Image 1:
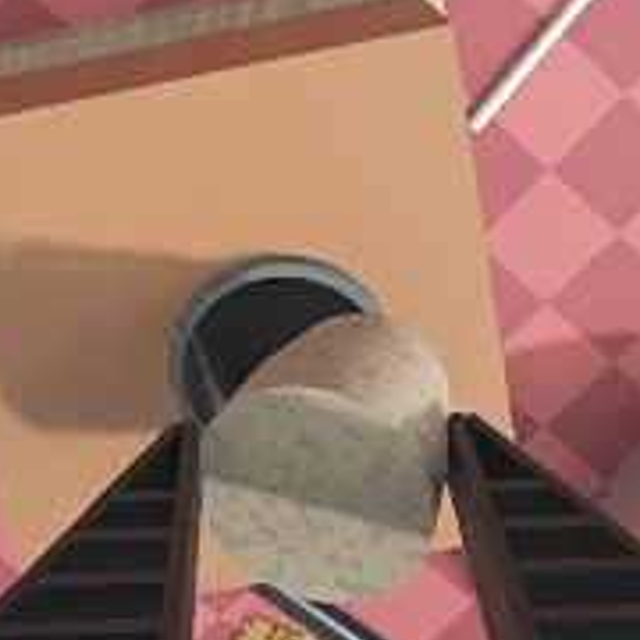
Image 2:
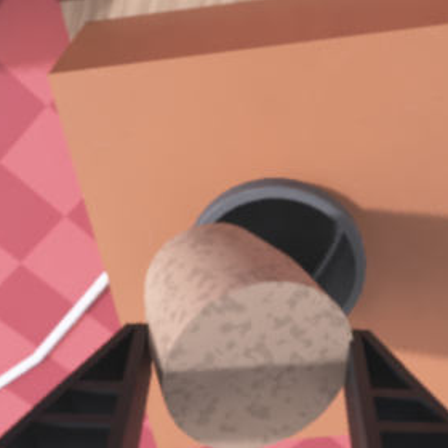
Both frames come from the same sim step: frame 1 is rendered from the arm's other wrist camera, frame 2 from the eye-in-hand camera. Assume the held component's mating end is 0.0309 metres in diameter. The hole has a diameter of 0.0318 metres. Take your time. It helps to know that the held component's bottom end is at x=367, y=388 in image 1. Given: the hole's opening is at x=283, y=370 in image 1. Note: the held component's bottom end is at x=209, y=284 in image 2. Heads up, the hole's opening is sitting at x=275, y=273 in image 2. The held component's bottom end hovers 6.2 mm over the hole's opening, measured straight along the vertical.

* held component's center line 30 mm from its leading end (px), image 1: x=311, y=497
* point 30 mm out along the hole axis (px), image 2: x=273, y=364
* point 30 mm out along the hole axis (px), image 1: x=293, y=470
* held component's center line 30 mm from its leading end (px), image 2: x=260, y=371
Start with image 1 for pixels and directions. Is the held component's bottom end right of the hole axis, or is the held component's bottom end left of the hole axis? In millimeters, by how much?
right, 12.3 mm
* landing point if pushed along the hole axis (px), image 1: x=362, y=370
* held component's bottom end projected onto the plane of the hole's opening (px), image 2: x=212, y=268
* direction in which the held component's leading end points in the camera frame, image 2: [-0.34, -0.59, 0.73]
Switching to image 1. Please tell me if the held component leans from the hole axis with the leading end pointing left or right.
right
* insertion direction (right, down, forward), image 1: [-0.02, -0.33, 0.95]
